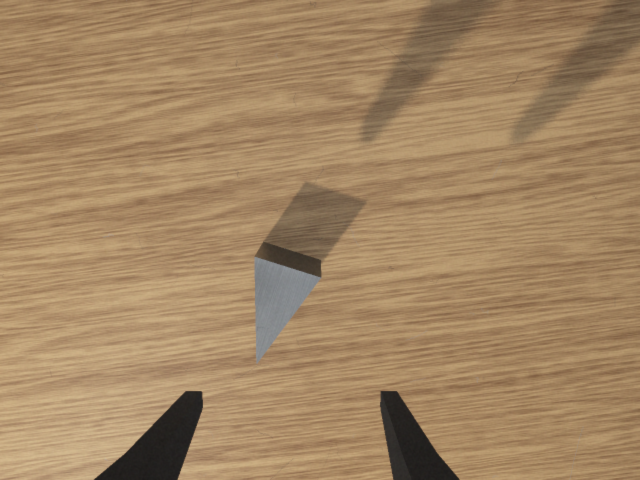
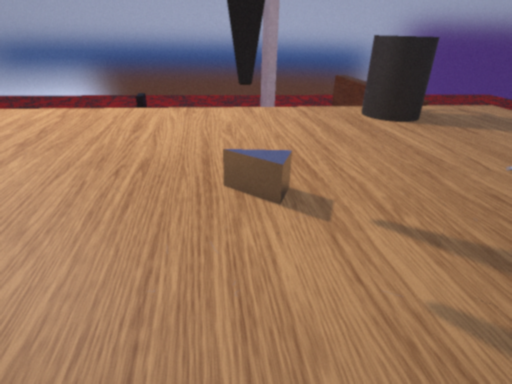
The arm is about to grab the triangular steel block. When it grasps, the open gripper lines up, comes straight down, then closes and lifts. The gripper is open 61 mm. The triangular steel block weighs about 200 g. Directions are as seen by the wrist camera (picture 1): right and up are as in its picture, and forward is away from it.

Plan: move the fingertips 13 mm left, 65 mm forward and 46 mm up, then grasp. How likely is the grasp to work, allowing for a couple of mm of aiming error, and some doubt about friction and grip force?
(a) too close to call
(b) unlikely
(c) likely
a

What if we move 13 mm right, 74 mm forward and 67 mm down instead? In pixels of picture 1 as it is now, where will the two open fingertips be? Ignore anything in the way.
[266, 477] and [384, 476]

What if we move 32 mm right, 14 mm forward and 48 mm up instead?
[297, 258] and [460, 257]

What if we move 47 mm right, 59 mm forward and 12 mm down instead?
[334, 379] and [462, 379]

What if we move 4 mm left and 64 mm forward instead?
[229, 350] and [353, 350]
